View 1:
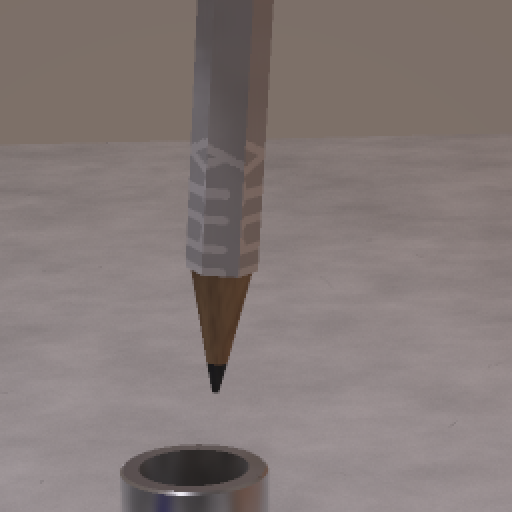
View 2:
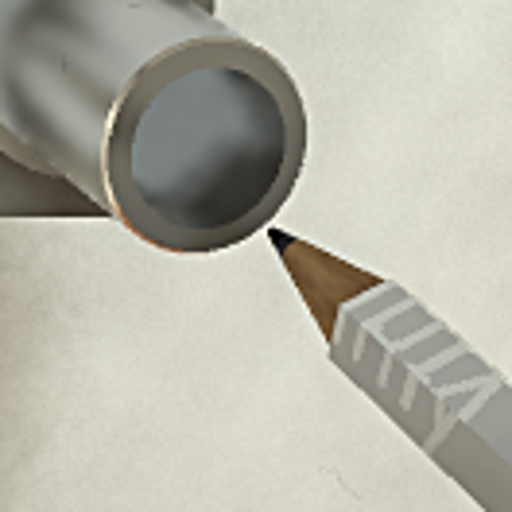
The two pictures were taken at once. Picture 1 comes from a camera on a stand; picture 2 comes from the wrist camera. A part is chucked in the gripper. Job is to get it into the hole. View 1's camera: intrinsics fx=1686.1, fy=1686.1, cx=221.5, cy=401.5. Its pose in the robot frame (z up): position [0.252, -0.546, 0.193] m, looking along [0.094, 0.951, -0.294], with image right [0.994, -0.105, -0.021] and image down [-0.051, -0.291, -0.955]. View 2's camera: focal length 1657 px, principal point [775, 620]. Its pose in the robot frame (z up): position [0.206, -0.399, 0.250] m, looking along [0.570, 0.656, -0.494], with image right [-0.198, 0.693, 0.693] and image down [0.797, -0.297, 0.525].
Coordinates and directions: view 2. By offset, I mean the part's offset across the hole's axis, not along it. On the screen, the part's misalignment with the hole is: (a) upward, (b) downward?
(b) downward

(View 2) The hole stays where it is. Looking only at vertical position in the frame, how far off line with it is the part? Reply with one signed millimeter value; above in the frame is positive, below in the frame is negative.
-2.7 mm

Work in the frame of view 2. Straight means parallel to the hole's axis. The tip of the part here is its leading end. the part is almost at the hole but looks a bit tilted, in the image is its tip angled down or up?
its tip is angled up.

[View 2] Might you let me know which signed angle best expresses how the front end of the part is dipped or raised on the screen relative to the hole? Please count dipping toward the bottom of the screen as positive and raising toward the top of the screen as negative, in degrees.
-4°
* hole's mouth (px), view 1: [194, 467]
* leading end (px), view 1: [215, 391]
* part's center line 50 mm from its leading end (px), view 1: [233, 30]
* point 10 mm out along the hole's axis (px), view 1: [192, 400]
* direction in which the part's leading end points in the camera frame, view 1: [-0.05, 0.95, 0.32]
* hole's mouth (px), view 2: [211, 150]
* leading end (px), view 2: [272, 231]
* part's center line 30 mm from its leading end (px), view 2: [455, 403]
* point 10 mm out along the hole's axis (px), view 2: [268, 192]
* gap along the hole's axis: 11.1 mm
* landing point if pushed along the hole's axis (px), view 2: [208, 184]
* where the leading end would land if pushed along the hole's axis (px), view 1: [217, 466]

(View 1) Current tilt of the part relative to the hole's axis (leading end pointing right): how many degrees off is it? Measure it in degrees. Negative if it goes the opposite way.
-4

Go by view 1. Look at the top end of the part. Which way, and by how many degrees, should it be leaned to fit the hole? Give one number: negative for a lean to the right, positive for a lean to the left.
+4°
